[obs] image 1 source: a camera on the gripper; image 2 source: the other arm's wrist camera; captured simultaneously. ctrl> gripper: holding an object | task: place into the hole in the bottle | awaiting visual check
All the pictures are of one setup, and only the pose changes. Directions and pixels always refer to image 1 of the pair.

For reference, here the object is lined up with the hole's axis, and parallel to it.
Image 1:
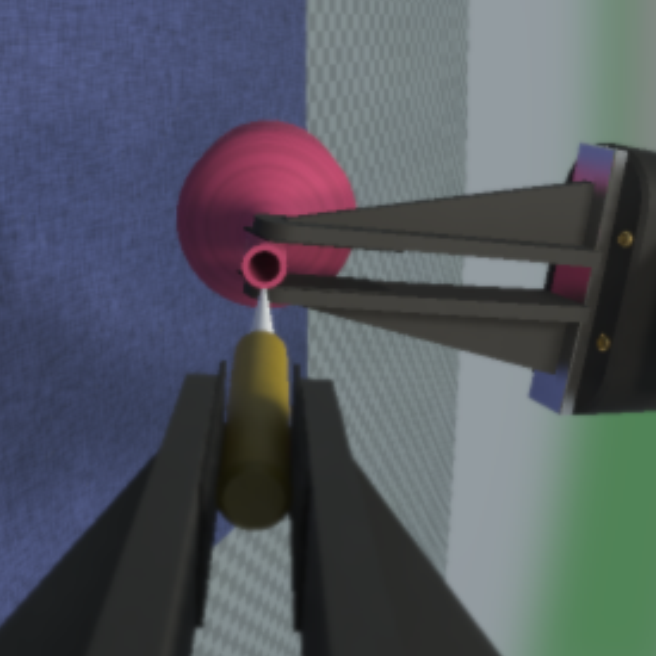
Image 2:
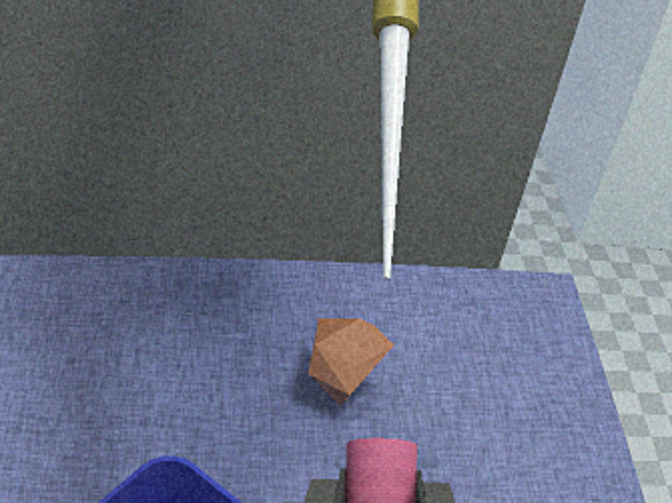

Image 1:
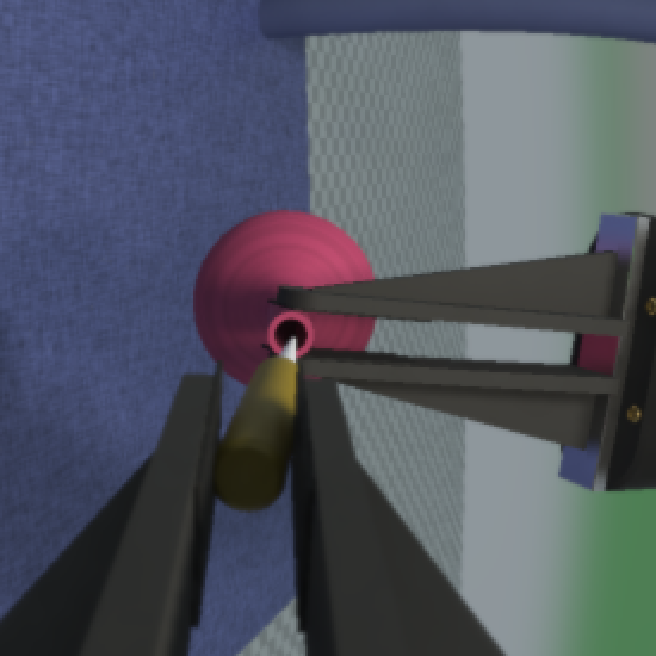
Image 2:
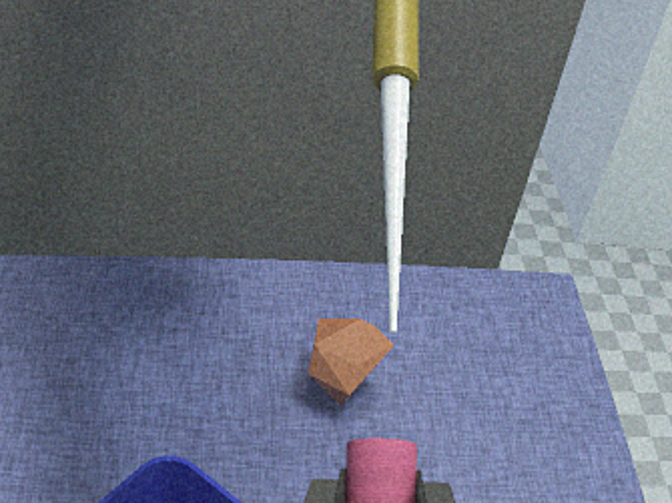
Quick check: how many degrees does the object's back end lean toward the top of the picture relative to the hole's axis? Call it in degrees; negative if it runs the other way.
0
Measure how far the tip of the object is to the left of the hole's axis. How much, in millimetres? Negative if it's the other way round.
-0.1
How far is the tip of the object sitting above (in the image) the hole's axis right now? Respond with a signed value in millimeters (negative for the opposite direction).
1.4
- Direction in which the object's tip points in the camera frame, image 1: [0.08, -0.05, 1.00]

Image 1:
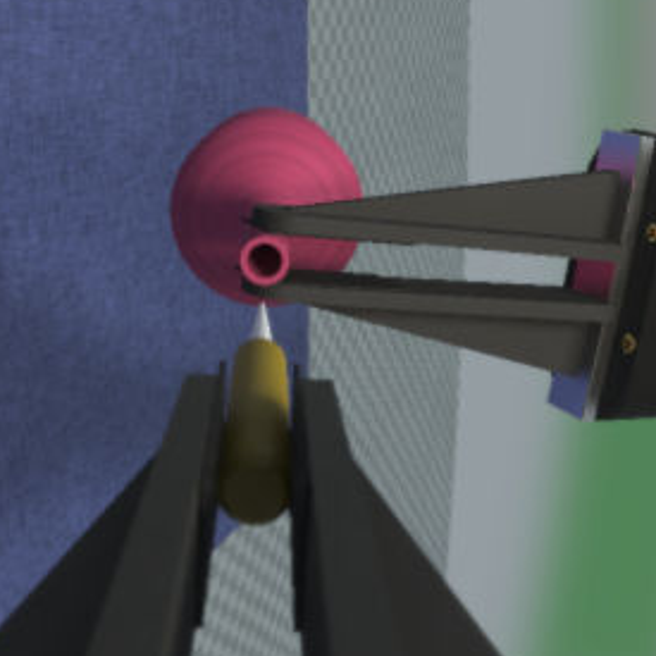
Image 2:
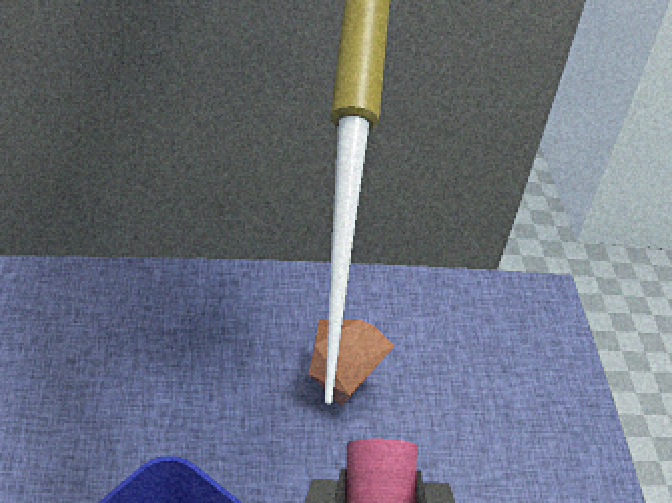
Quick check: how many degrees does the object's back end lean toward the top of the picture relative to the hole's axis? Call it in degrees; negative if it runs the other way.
2
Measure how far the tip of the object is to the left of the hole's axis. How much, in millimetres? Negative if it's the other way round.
0.6
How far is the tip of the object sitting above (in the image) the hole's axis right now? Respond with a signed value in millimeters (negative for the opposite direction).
-8.9
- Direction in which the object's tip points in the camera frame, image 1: [0.01, -0.14, 0.99]

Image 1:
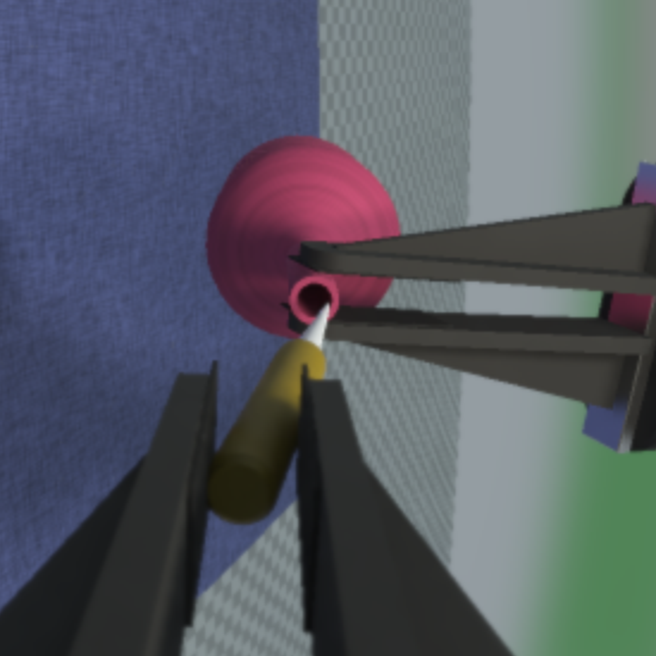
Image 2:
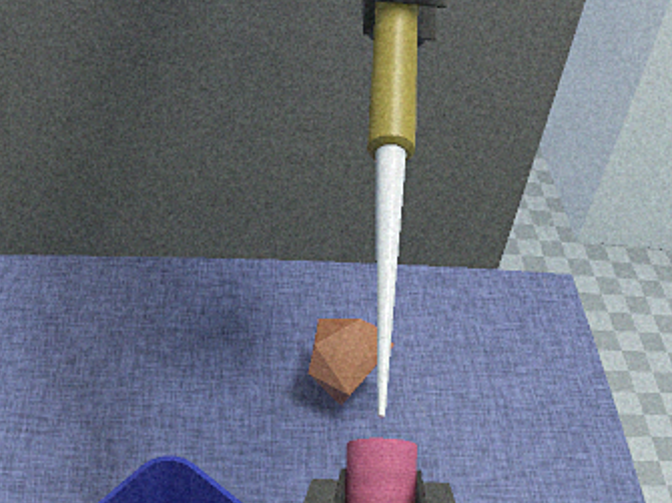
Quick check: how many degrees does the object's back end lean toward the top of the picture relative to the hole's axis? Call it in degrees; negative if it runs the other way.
2
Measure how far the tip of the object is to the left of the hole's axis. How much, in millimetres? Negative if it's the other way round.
-2.7
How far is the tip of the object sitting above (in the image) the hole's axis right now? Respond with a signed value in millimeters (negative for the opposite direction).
-0.6
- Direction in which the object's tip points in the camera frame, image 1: [0.15, -0.14, 0.98]

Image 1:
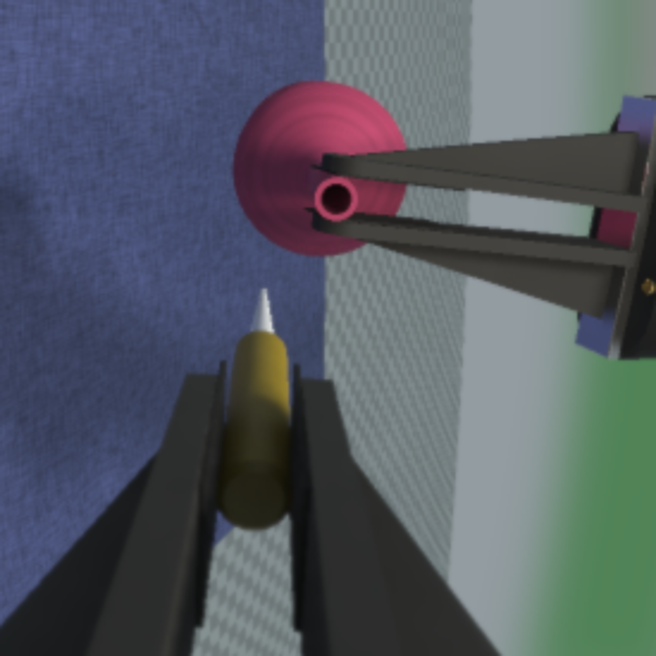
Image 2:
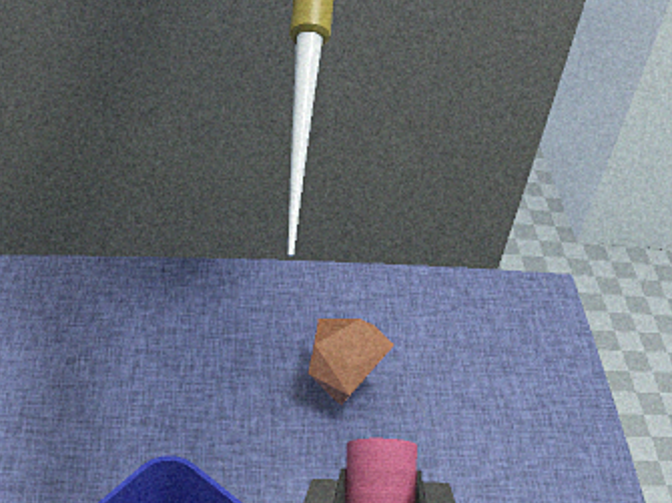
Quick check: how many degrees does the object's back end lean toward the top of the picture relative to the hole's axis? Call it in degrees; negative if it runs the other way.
0
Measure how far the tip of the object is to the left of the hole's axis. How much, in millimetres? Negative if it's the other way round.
18.7
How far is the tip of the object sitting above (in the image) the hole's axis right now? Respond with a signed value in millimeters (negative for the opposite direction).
-16.0
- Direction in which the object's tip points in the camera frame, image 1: [0.01, -0.18, 0.98]
